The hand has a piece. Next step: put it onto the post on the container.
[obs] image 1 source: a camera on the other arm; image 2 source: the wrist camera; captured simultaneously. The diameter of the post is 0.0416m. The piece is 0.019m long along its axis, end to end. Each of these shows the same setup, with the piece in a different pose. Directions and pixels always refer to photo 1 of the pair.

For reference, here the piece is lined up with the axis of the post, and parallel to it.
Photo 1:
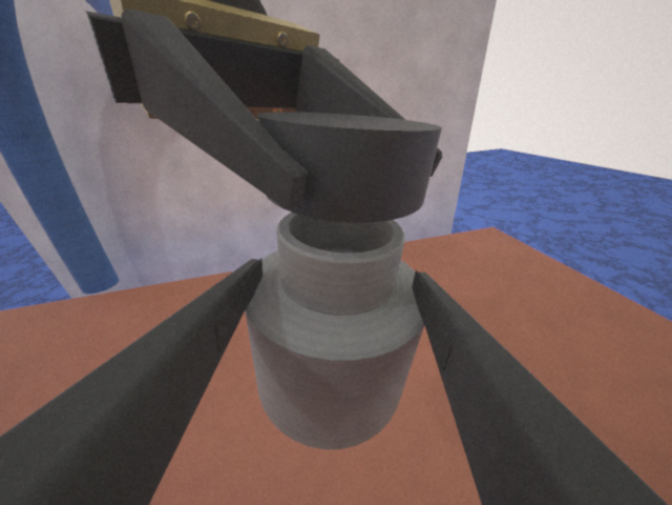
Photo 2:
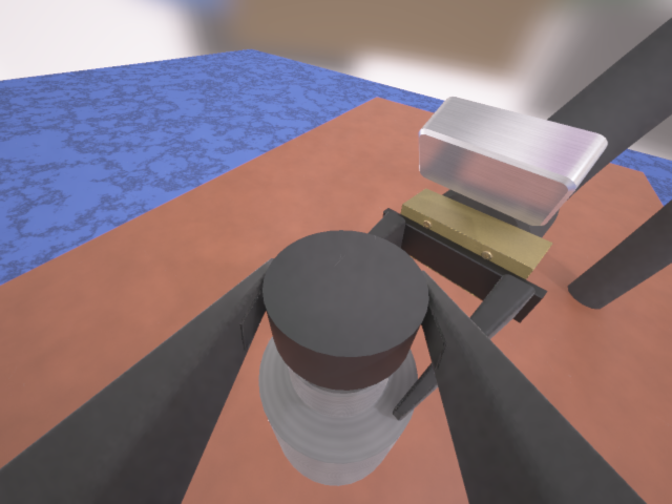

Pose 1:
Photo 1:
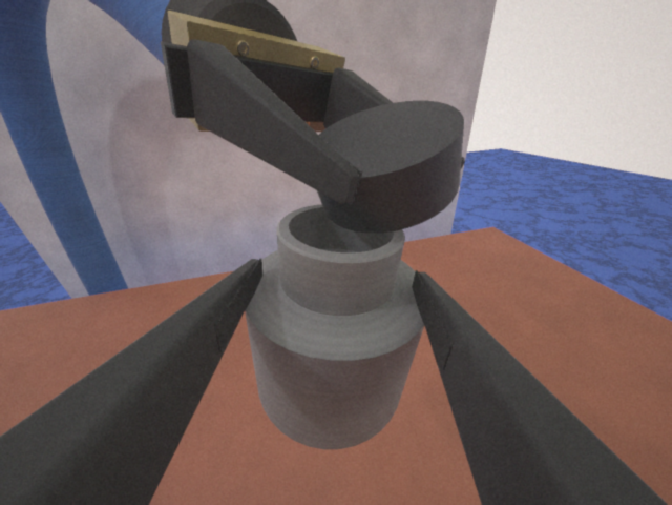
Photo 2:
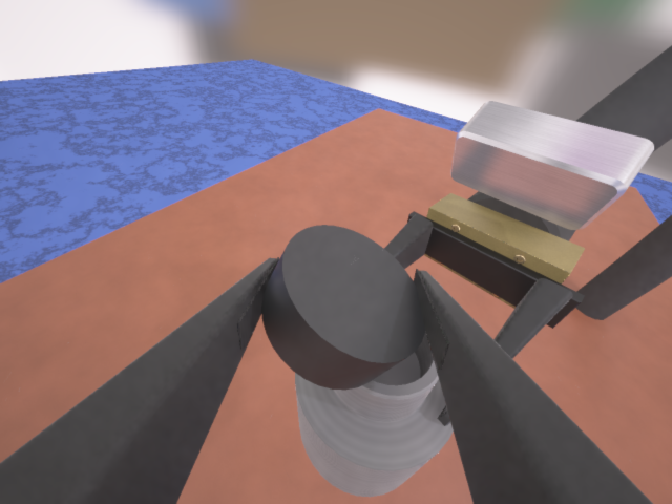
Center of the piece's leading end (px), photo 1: [386, 187]

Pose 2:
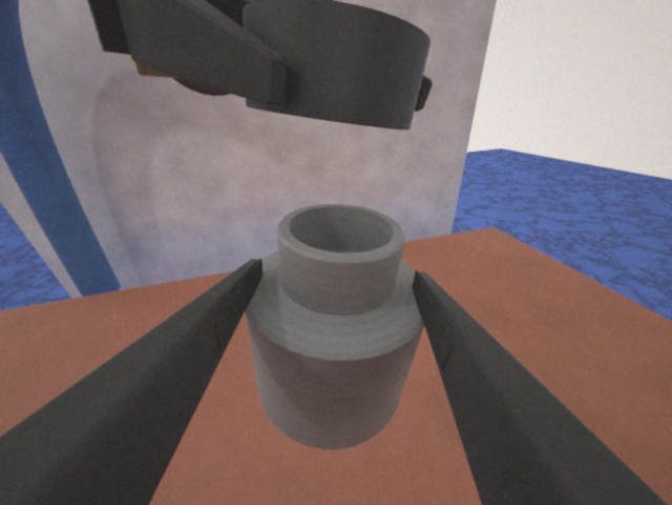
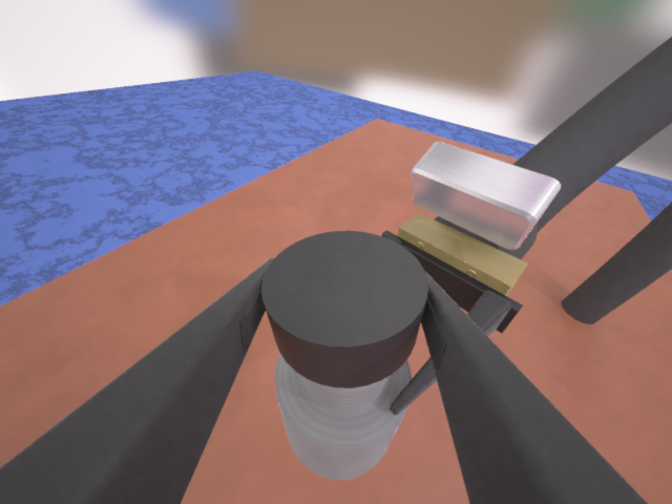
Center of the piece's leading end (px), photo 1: [329, 117]

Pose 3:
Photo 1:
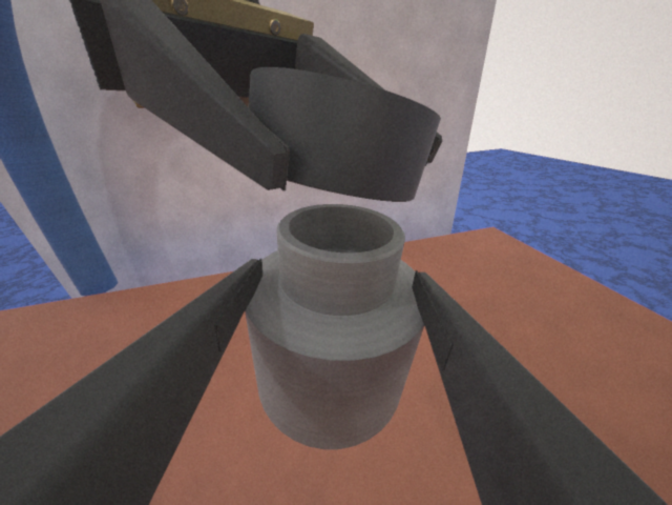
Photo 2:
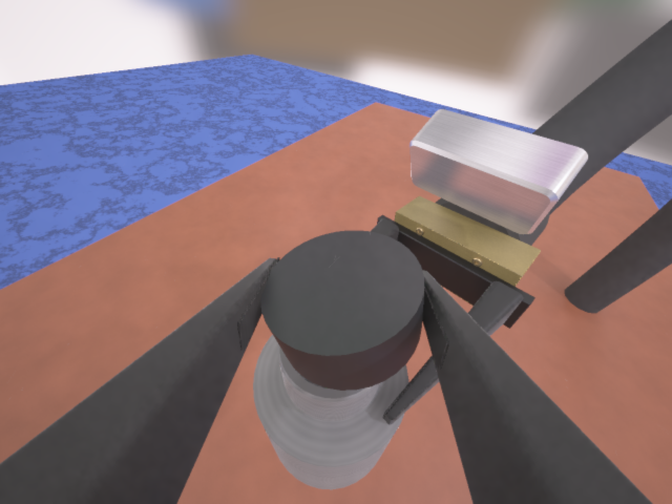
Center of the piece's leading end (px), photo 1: [332, 177]

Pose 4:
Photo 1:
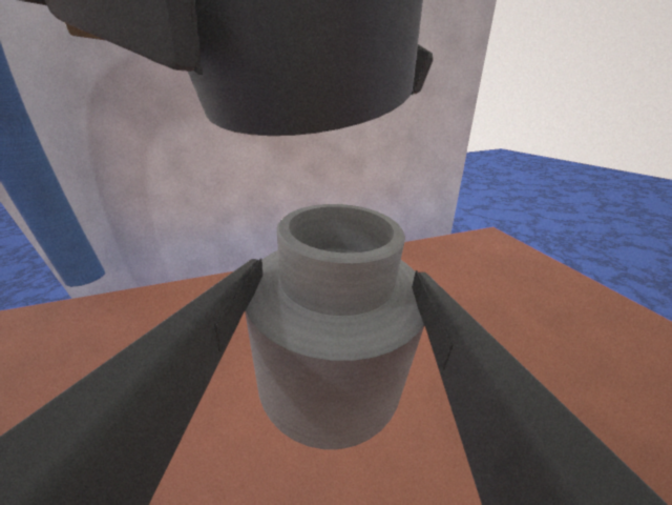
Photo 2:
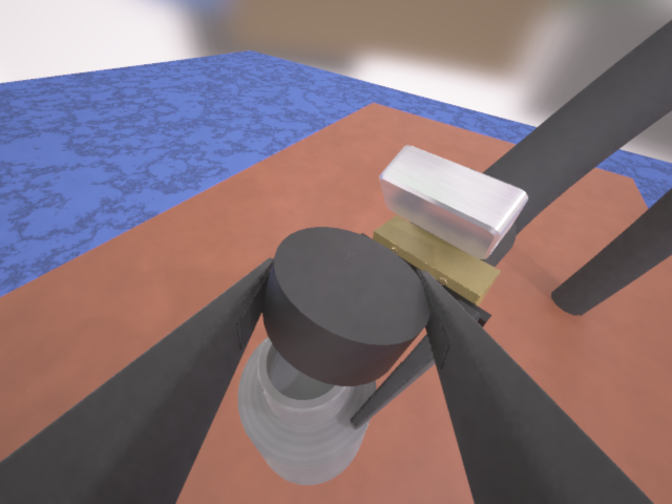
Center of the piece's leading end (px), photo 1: [308, 93]
